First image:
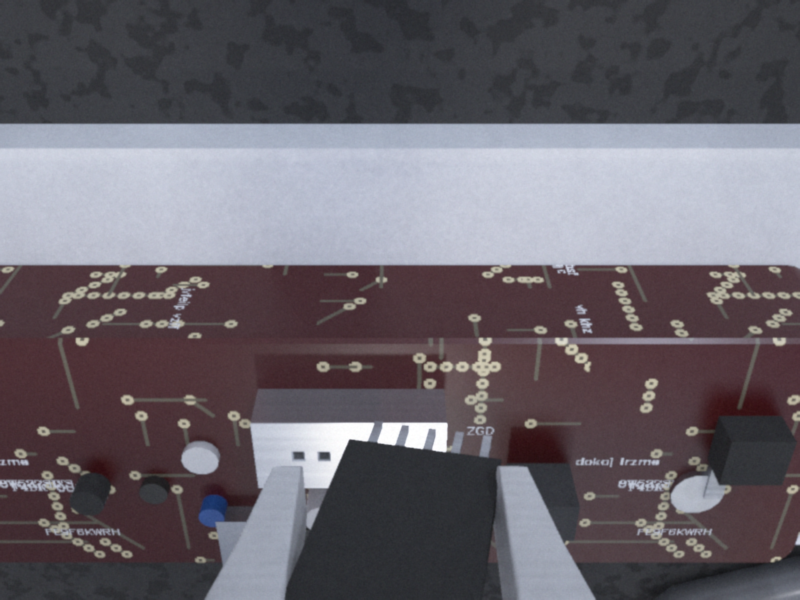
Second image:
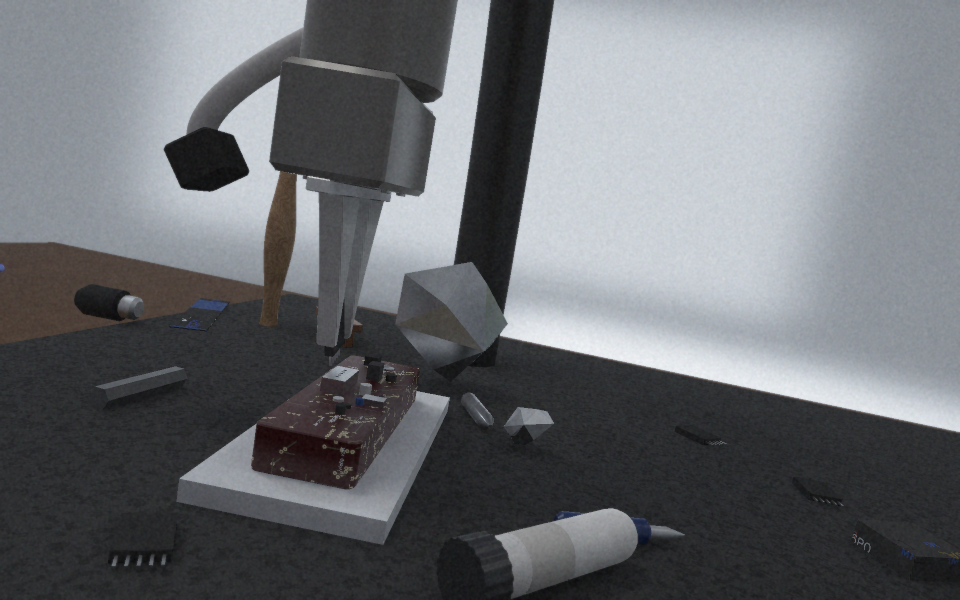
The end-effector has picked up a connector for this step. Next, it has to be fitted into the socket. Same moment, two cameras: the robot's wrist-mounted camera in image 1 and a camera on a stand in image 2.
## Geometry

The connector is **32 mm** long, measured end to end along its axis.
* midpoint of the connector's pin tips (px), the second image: [334, 360]

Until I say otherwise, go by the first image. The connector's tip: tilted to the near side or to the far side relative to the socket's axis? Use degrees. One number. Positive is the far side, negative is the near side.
4
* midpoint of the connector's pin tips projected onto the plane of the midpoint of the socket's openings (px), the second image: [333, 366]
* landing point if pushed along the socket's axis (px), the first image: [431, 415]

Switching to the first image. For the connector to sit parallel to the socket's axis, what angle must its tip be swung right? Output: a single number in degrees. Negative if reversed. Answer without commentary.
-12

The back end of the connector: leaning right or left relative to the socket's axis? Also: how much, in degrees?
12 deg left
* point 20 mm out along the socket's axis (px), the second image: [346, 335]
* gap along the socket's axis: 3 mm
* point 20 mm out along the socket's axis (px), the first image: [341, 578]
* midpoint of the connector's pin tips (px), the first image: [432, 431]
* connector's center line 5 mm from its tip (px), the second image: [334, 351]
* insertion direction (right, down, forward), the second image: [-0.17, 0.98, 0.13]
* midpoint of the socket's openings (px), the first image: [350, 456]
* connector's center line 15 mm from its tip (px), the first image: [409, 512]

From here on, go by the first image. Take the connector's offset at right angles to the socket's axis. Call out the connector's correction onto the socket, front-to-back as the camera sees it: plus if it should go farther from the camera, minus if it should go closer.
+8 mm

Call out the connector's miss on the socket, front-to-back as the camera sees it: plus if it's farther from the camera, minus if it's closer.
-8 mm

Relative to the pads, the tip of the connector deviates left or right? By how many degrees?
12 deg right
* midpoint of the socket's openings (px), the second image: [341, 373]
